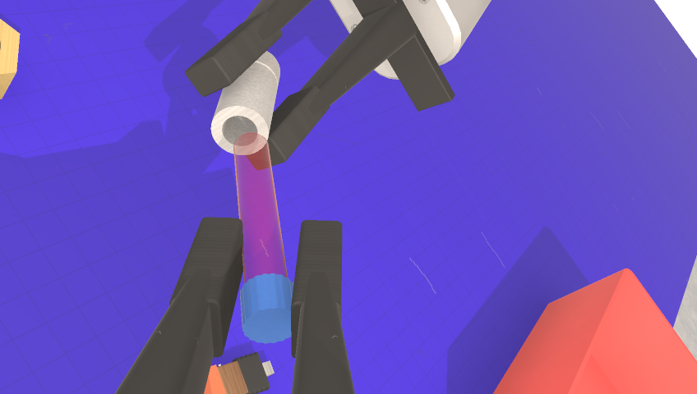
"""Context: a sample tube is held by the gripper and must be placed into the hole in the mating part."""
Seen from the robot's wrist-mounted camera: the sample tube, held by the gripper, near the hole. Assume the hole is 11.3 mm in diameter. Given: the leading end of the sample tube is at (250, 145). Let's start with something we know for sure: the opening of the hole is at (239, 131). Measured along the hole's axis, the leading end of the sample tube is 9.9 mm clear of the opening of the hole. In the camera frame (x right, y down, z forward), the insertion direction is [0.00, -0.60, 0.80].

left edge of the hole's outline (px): (222, 126)
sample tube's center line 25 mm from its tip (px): (257, 199)
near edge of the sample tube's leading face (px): (254, 132)
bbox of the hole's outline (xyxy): [222, 115, 257, 146]
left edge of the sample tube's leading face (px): (235, 143)
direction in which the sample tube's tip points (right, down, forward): [-0.18, -0.66, 0.73]
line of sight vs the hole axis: 33°
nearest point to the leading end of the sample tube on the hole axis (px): (235, 147)
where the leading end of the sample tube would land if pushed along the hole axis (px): (254, 128)

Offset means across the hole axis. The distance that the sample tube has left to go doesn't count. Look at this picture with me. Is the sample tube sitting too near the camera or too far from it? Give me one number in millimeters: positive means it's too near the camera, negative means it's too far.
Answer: +2.4 mm

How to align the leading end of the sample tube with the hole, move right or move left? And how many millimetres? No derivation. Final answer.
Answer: 4.3 mm left

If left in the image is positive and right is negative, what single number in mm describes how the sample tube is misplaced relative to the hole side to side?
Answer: -4.3 mm

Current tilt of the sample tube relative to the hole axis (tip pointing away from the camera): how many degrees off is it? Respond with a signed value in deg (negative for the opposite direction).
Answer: -2

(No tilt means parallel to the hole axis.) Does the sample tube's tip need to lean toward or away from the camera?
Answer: It needs to lean away from the camera.
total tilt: 12°
